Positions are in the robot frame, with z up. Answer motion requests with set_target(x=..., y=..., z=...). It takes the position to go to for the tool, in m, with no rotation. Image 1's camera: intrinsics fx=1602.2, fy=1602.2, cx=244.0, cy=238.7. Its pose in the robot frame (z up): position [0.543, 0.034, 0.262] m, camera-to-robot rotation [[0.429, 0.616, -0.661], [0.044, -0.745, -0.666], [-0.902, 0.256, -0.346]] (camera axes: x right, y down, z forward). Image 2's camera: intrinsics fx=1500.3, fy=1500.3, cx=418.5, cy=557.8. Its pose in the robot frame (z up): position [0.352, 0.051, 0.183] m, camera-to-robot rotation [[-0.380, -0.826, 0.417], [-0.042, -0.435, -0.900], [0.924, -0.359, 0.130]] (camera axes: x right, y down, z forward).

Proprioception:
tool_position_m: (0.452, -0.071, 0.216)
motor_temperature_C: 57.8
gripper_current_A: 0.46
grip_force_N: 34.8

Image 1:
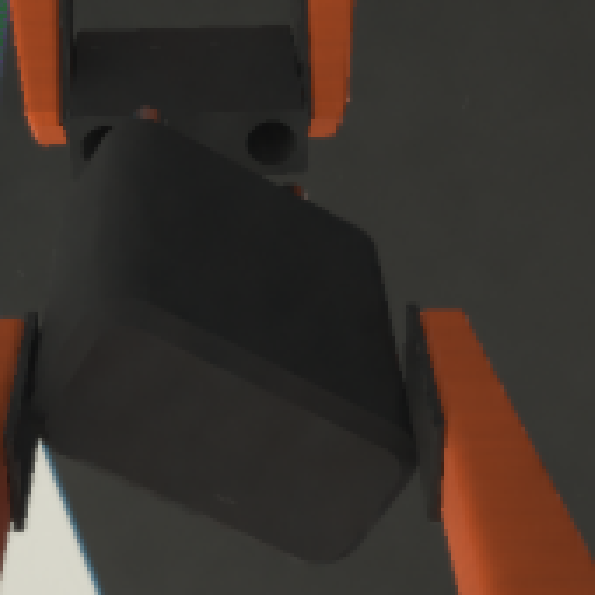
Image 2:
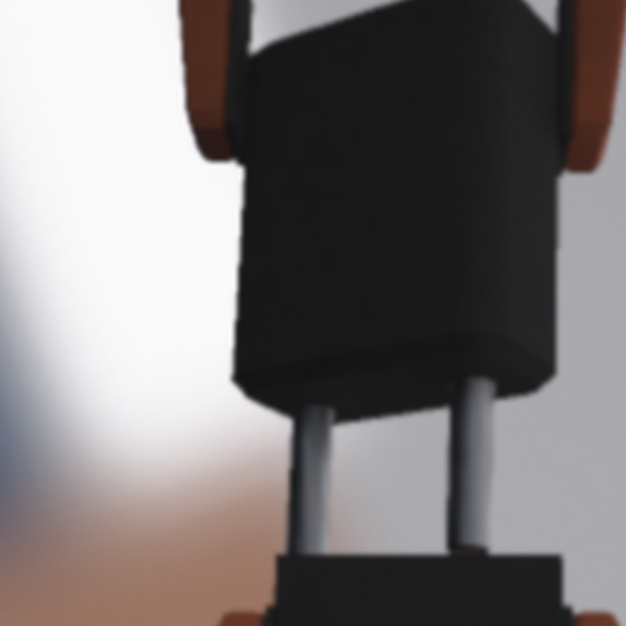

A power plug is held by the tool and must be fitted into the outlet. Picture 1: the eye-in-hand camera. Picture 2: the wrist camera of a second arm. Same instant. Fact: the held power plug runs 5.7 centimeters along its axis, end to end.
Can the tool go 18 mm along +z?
set_target(x=0.452, y=-0.071, z=0.234)
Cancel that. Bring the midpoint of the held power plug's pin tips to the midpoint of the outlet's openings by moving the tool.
set_target(x=0.450, y=-0.070, z=0.219)
